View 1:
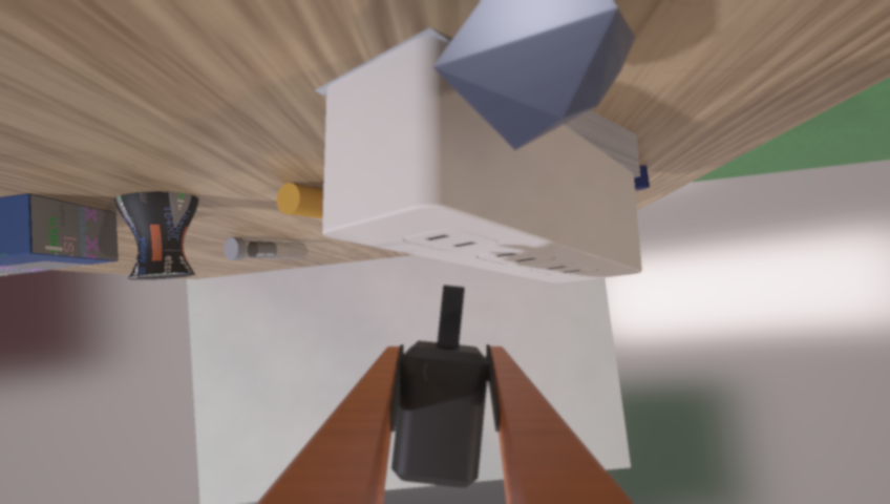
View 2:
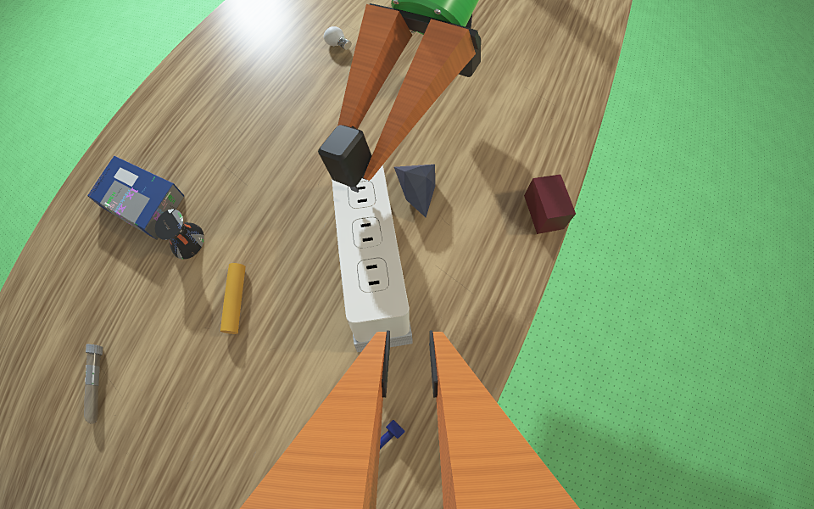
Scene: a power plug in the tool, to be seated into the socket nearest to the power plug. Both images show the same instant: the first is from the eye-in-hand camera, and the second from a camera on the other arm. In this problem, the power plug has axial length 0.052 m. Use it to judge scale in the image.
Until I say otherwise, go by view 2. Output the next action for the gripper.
Tilt the power plug's tail end 9 deg right, pivoting on its leading end. Turn it 40 deg counterclockwise, as seen from its tail end. Move the power plug 1 mm farther from the camera. Then guide it straight in.
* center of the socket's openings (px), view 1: (451, 241)
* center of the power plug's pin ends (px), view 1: (453, 286)
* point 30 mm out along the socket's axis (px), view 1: (453, 343)
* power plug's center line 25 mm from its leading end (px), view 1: (444, 372)
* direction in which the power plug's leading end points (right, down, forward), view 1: [0.11, -0.99, 0.09]
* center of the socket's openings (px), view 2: (361, 194)
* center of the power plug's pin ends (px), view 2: (359, 184)
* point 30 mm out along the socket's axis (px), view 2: (357, 170)
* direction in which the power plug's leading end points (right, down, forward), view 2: [0.17, 0.44, 0.88]
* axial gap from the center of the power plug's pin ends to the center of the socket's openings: 13 mm
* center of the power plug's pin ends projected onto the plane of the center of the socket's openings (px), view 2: (361, 195)
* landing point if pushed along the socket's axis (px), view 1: (452, 241)
